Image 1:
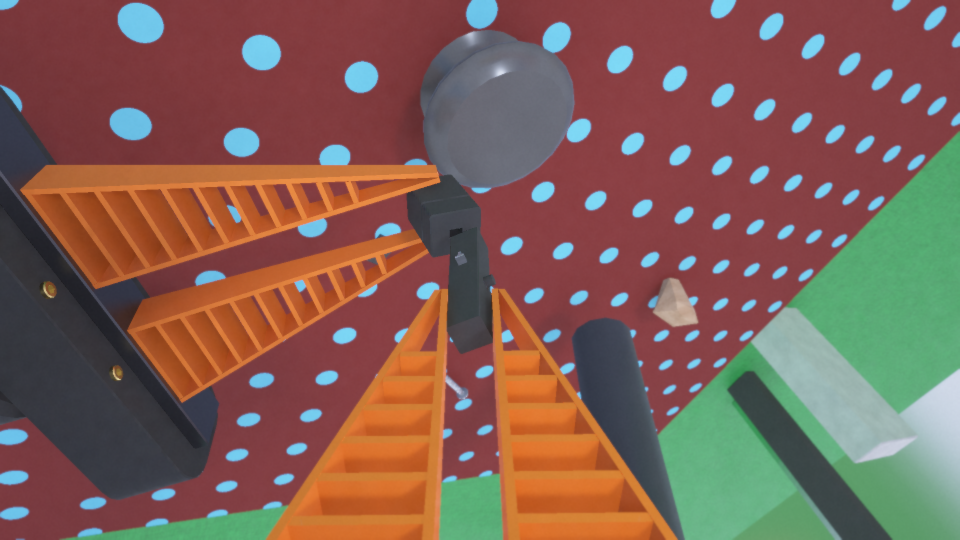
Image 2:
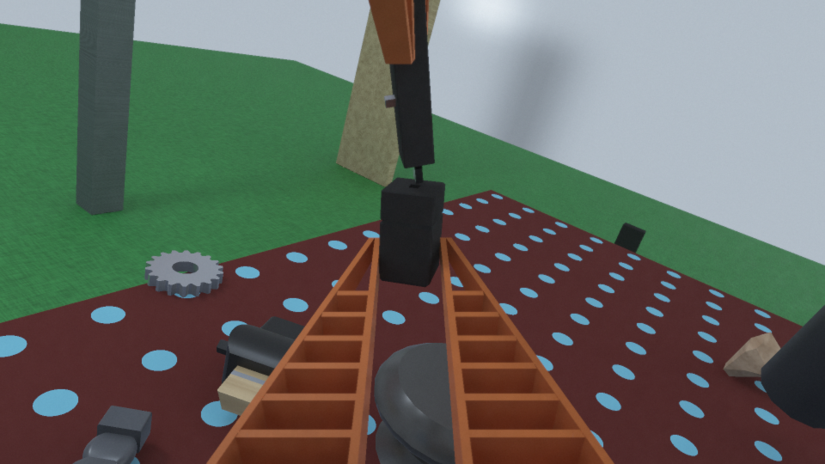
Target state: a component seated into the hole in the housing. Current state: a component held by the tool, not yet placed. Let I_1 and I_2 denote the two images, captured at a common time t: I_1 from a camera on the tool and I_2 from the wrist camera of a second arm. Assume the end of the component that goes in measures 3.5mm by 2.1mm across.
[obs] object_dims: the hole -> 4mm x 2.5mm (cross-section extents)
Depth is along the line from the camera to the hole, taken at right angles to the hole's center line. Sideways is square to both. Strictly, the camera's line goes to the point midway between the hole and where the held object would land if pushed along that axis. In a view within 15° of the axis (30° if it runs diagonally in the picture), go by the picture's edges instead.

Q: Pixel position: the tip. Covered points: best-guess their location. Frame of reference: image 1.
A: x=469, y=232
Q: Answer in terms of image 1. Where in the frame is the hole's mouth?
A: x=456, y=233
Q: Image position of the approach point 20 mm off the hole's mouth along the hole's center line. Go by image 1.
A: x=481, y=267
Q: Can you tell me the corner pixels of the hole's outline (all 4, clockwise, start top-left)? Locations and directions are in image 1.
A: x=449, y=230, x=462, y=228, x=462, y=235, x=450, y=237
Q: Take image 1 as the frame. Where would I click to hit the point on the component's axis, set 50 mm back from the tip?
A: x=469, y=332
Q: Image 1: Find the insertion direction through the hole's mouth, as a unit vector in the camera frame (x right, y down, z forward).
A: [-0.37, -0.52, 0.77]
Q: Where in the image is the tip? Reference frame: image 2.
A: x=418, y=179
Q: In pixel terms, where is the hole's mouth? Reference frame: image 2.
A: x=414, y=186
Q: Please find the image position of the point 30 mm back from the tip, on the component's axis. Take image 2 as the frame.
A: x=409, y=75
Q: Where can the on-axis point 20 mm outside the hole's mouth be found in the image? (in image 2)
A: x=418, y=110
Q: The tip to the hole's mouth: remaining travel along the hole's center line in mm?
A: 0.9 mm
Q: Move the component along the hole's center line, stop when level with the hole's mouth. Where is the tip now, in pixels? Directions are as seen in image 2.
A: x=418, y=182
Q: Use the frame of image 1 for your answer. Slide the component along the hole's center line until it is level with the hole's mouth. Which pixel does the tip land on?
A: x=468, y=231
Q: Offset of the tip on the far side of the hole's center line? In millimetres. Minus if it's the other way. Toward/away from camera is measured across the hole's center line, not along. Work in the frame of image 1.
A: 2.2
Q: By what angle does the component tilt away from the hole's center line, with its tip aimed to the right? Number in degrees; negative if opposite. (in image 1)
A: 16.4
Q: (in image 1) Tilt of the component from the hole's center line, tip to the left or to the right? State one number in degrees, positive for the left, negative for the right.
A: -16.4
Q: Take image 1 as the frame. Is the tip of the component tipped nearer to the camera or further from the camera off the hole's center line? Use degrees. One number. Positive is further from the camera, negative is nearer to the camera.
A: 13.8
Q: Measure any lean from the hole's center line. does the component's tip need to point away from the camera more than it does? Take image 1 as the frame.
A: no
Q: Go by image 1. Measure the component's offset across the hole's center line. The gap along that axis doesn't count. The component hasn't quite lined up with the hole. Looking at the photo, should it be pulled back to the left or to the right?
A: It should be pulled back to the left.
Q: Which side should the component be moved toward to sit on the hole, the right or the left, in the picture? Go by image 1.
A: left
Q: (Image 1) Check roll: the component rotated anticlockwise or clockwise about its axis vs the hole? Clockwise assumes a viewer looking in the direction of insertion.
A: Anticlockwise
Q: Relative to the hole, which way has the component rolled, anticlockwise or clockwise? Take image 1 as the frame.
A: Anticlockwise
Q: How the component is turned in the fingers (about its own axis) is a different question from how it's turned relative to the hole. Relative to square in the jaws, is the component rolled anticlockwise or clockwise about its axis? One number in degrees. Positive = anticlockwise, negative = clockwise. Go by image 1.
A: 24.3
